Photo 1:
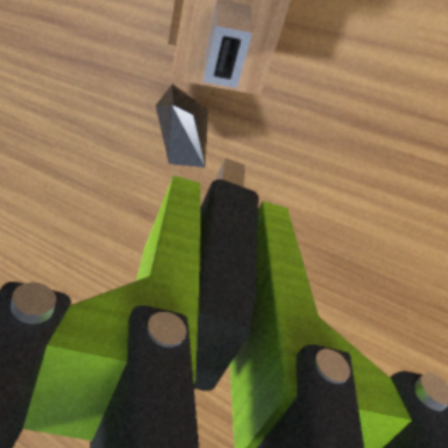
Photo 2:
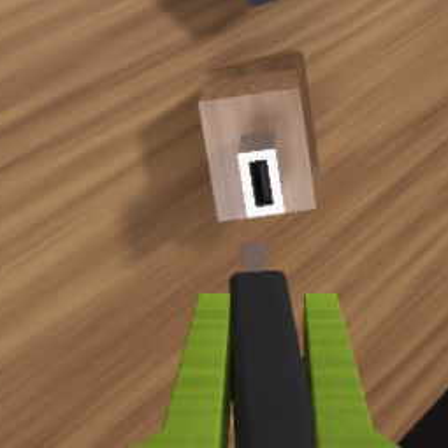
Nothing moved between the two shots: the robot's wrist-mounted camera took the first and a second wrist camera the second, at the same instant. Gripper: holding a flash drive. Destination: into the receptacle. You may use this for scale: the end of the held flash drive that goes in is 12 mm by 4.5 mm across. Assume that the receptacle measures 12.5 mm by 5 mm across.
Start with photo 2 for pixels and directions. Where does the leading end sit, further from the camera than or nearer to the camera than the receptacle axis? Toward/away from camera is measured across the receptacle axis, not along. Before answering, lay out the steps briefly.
Photo 2: leading end at (251, 269), receptacle at (261, 183)
Photo 1: leading end at (224, 183), receptacle at (227, 58)
Let g be the gap along the axis, d the offset away from photo 2's camera, and s the offset to the right in photo 2
s ≈ -0.6 mm
In photo 2 it looks 15.3 mm out along the axis: 0.38 g + 0.92 d = 15.3
In photo 1 it looks 25.0 mm out along the axis: 0.51 g - 0.78 d - 0.36 s = 25.0
Solving: g = 45.4 mm, d = -2.1 mm
Answer: Nearer
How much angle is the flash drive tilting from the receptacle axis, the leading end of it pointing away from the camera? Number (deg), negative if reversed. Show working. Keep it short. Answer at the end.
If it were straight, the flash drive would be seen about 30° from end-on
It's seen about 37° from end-on
Its tail end leans 37 - 30 = 7° further from the camera, so its leading end points nearer to the camera
Answer: -7
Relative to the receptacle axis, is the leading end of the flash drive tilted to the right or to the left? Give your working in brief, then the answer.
Leading end at (251, 269)
30 mm back along its center line: (268, 408)
If it were straight, that would be at (242, 385)
The difference has a component of 28.0 px to the right
At about 7.32 px/mm, that's 28.0 / 7.32 = 3.8 mm
Its tail end leans asin(3.8 / 30) = 7° that way, so its leading end points to the left
Answer: Left
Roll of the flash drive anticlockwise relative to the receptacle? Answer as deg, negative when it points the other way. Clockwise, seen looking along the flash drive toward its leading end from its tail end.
-8
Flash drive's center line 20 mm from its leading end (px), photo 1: (217, 246)
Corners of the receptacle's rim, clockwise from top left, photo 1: (222, 35), (241, 39), (231, 80), (212, 76)
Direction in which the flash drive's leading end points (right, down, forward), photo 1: [0.08, -0.58, 0.81]
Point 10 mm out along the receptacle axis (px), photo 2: (259, 199)
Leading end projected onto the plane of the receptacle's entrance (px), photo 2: (259, 175)
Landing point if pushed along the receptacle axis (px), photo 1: (225, 65)
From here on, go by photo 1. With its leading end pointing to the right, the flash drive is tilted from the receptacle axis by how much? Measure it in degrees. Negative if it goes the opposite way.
4
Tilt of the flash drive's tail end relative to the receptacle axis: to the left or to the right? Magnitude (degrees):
4° left
